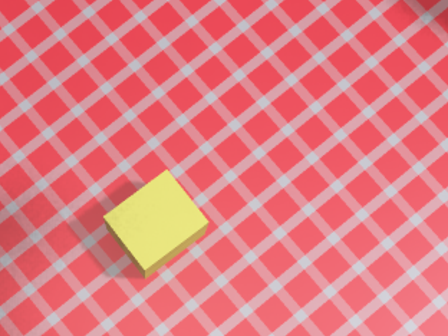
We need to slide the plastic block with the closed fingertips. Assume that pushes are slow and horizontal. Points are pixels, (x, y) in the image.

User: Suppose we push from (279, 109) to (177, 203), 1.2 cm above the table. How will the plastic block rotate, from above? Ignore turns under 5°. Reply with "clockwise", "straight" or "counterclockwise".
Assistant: straight
